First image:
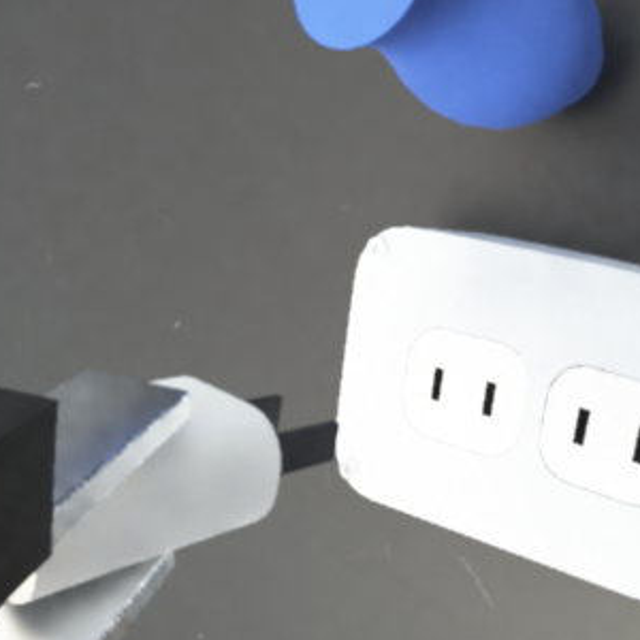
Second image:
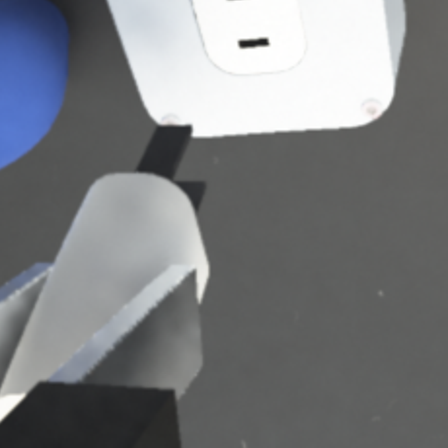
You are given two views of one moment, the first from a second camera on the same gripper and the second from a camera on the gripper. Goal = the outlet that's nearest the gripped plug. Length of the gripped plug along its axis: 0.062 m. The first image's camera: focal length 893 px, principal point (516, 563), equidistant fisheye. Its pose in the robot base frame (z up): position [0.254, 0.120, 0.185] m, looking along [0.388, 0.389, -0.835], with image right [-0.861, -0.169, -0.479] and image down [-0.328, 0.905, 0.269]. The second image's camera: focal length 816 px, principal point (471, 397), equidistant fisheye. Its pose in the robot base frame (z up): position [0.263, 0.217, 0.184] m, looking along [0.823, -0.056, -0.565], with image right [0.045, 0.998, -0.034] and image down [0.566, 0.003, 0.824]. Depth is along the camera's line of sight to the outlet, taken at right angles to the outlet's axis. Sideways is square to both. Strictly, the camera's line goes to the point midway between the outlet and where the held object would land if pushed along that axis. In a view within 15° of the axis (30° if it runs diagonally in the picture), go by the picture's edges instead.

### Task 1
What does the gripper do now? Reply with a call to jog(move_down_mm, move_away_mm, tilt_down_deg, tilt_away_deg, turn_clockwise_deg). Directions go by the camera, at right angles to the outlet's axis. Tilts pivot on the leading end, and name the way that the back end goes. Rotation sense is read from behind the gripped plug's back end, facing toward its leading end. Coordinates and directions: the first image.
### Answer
jog(-0.1, 0.2, 0, 0, -6)
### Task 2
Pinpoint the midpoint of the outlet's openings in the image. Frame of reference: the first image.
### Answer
(462, 391)
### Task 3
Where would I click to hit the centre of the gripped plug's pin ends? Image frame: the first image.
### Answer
(306, 426)
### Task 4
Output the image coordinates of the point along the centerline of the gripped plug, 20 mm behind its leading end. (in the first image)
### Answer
(215, 447)
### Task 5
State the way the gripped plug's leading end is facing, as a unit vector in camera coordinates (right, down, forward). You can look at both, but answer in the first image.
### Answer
[0.48, -0.27, 0.84]
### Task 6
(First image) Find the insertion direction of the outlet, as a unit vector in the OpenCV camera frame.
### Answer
[0.48, -0.27, 0.84]
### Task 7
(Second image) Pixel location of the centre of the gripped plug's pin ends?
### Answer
(183, 155)
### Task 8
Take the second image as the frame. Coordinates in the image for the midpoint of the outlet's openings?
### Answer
(247, 18)
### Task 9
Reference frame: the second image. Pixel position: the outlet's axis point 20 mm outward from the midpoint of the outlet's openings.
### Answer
(223, 68)
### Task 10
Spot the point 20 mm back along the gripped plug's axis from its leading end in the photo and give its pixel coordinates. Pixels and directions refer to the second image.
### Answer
(149, 235)
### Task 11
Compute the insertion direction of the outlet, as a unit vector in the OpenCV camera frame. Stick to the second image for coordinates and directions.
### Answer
[0.03, -0.82, 0.57]
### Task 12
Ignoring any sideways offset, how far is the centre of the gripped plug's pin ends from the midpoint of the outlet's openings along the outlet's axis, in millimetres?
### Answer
48.2 mm
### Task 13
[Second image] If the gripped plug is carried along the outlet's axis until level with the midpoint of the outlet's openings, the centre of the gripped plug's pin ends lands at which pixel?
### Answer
(247, 18)
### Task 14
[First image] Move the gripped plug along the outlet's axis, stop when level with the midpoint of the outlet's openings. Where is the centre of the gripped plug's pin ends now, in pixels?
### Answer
(463, 391)
